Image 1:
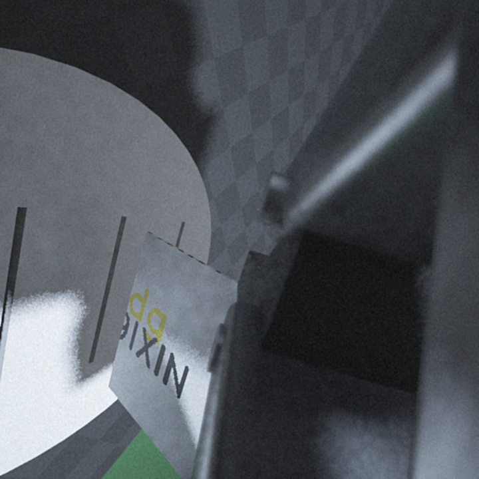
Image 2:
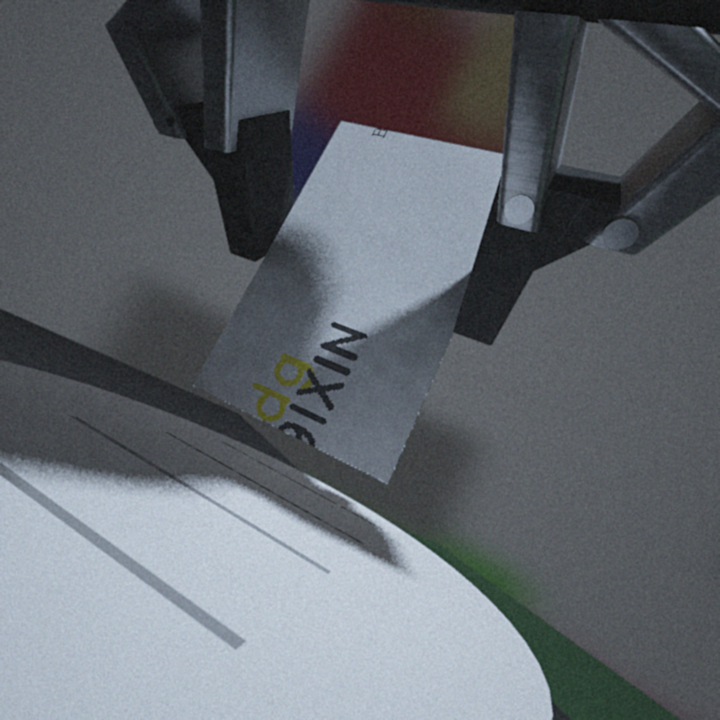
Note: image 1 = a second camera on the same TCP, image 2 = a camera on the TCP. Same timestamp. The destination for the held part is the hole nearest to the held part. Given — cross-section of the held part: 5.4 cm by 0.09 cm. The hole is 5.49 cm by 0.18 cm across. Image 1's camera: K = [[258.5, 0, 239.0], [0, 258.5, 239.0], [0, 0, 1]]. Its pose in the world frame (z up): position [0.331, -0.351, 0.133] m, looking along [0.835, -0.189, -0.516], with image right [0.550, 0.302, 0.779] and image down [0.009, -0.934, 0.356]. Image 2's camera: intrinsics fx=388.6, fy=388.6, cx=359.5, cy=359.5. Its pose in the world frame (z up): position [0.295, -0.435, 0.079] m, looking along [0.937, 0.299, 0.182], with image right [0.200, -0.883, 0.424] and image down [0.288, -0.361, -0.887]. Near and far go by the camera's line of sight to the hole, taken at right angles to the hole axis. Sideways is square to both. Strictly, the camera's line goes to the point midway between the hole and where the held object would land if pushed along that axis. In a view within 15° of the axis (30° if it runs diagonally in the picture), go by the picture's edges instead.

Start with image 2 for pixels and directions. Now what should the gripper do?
It's lined up and straight, so push it straight in.
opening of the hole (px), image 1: x=106, y=294
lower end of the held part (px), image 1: x=126, y=313
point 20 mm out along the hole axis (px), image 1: x=141, y=325
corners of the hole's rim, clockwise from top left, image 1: x=121, y=217, x=126, y=218, x=93, y=360, x=88, y=362
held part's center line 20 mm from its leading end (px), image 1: x=168, y=350
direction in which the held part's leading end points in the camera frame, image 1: [-0.78, -0.36, 0.51]
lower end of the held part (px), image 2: x=281, y=430
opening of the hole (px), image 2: x=255, y=482
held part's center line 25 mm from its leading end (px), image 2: x=329, y=335
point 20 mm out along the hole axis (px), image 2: x=296, y=402
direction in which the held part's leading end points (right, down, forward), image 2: [-0.43, 0.89, -0.19]
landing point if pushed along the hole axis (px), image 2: x=255, y=482
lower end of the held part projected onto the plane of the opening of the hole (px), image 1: x=105, y=294
